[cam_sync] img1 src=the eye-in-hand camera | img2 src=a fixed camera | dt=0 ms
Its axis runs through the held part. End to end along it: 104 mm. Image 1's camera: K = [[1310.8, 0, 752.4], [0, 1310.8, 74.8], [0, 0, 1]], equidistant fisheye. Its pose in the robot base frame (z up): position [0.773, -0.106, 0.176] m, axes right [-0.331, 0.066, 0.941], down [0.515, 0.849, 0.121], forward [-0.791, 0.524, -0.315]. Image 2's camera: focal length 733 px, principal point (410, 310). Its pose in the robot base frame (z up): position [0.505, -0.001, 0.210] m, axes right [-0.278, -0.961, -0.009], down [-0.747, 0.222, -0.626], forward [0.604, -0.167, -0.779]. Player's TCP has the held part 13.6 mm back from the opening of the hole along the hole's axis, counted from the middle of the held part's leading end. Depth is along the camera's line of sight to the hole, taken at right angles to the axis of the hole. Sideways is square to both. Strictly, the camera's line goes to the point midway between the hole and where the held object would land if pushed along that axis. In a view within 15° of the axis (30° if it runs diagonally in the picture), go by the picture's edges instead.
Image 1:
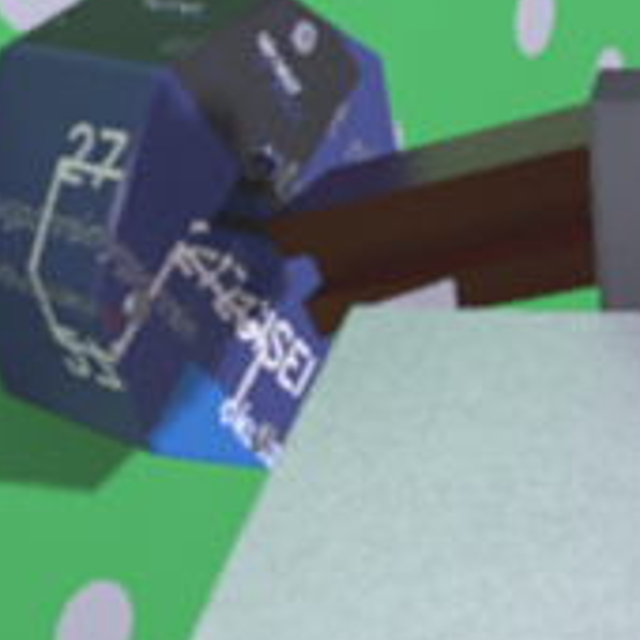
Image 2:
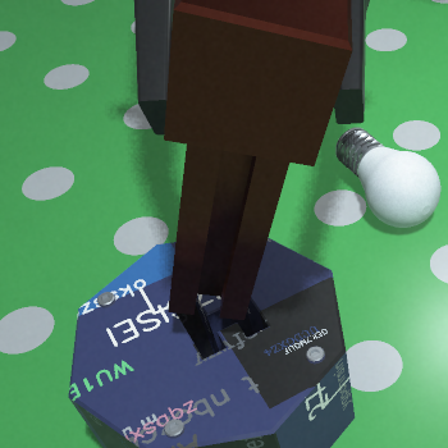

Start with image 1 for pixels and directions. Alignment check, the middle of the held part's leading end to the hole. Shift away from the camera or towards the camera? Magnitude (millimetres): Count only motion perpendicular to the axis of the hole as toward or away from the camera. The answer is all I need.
Away, 0.6 mm
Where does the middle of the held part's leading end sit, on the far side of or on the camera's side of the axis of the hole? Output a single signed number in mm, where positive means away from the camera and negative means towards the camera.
-0.6
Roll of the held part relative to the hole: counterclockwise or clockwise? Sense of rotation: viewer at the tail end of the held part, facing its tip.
Clockwise
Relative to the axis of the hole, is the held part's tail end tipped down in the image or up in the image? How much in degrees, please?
Up, 20°
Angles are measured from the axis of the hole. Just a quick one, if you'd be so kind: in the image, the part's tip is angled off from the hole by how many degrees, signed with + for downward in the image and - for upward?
+20°
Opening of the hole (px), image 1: (259, 230)
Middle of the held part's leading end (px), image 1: (320, 252)
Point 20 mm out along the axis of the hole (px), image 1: (355, 253)
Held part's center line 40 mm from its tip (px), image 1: (537, 204)
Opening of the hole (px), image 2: (221, 318)
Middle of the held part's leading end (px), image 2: (209, 285)
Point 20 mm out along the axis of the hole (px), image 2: (206, 273)
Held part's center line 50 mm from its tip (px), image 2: (231, 173)
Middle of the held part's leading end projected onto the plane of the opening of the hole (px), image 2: (219, 315)
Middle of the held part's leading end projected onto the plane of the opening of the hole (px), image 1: (256, 237)
